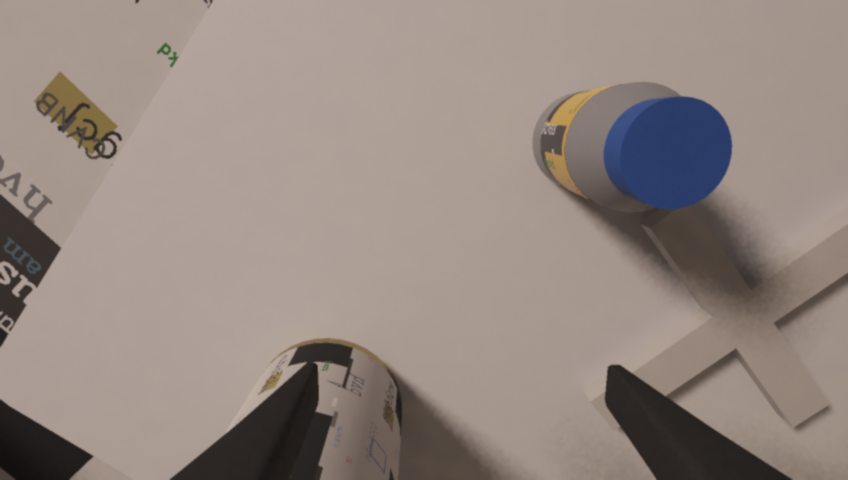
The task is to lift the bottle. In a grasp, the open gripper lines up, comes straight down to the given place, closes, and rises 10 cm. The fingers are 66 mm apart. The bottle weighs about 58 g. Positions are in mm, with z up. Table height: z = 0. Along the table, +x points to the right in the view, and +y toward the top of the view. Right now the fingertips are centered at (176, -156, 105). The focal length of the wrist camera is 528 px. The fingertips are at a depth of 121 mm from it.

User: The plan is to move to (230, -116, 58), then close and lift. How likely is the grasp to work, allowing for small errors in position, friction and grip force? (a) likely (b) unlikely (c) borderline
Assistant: c
